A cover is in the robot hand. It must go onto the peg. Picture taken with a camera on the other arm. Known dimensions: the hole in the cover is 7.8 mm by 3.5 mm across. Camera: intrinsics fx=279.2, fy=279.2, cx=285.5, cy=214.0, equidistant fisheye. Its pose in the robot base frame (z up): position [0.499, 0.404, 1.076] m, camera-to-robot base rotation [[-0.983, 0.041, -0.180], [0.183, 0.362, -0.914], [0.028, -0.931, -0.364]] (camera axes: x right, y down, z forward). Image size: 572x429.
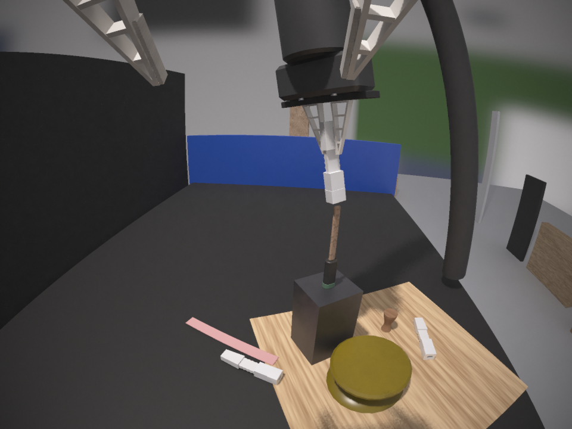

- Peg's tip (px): (337, 205)
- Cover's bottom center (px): (336, 201)
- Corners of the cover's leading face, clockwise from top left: (325, 202), (339, 198), (346, 200), (333, 204)
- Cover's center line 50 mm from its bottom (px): (330, 147)
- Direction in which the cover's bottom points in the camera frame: [0.14, 0.94, 0.32]
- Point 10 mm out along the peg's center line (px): (338, 195)
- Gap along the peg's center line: 5.0 mm
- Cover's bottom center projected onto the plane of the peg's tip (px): (335, 206)
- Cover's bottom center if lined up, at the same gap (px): (337, 200)

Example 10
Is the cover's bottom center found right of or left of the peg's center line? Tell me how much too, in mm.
Left, 1.5 mm

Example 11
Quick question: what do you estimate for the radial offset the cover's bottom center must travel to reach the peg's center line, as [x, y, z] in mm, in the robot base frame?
[-1.9, -0.6, 0.0]

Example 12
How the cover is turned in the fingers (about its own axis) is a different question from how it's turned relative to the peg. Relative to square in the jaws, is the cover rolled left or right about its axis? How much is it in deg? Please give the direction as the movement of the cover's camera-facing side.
Unclear from this view: probably between 35.0° left and 7.0° left. I'd look again from closer, or from another side.

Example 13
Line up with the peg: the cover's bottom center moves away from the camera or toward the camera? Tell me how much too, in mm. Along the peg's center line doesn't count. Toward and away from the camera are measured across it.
Unclear from this view: somewhere between 5.0 mm toward and 8.0 mm away. I'd look again from closer, or from another side.

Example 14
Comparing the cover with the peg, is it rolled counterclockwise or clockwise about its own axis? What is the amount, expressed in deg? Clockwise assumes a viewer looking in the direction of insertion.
Unclear from this view: somewhere between 19.0° clockwise and 9.0° counterclockwise. A closer look or another angle would help.

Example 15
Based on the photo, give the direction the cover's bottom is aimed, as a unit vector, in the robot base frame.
[-0.16, 0.07, -0.98]

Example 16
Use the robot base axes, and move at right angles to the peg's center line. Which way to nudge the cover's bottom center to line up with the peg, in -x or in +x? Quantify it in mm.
-x, 1.9 mm
